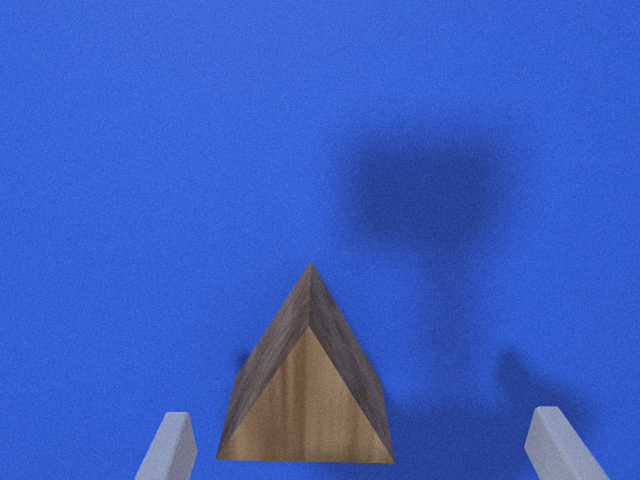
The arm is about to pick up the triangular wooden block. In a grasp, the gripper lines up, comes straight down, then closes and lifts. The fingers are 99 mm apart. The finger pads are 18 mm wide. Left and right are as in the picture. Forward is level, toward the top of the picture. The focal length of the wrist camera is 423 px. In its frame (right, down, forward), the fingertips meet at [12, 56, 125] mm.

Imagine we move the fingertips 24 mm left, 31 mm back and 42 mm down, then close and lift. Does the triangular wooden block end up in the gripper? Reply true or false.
true
